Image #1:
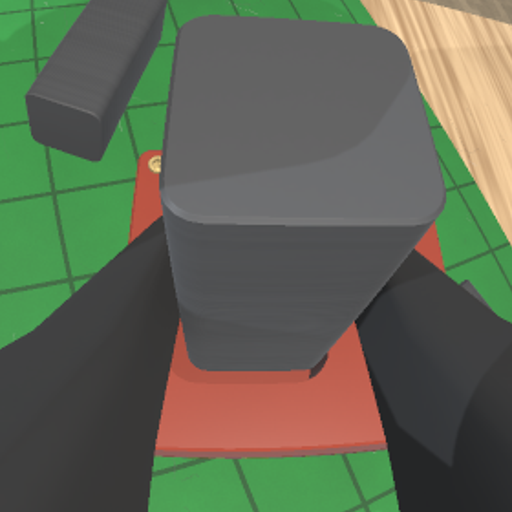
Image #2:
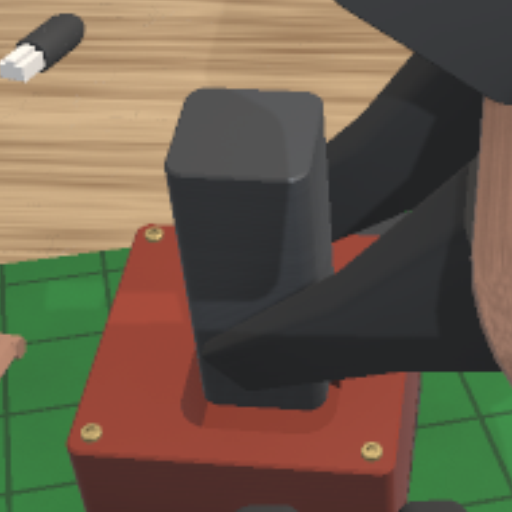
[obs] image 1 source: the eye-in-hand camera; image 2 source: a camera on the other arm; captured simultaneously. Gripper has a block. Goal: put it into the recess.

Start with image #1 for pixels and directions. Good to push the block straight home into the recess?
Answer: Yes. It's lined up and straight, so push it straight in.
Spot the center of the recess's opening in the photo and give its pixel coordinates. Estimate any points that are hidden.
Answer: (245, 304)
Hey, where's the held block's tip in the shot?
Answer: (253, 308)
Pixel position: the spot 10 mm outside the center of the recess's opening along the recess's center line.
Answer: (248, 289)
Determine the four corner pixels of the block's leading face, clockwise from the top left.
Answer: (192, 250), (311, 252), (319, 367), (189, 368)
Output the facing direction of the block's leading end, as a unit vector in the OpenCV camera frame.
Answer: [-0.11, 0.59, 0.80]
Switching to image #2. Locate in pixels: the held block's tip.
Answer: (272, 362)
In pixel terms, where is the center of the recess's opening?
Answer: (265, 371)
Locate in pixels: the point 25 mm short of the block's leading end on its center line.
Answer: (263, 288)
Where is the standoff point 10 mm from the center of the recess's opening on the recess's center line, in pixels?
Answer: (262, 343)
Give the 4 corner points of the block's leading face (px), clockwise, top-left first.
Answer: (224, 317), (337, 324), (322, 411), (203, 403)
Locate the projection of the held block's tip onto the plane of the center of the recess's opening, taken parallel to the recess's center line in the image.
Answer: (272, 366)
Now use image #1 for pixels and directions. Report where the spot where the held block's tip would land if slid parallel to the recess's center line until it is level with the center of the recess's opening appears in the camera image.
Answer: (253, 310)
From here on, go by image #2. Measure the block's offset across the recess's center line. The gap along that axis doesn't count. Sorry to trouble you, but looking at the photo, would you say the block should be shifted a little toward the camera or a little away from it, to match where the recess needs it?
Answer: toward
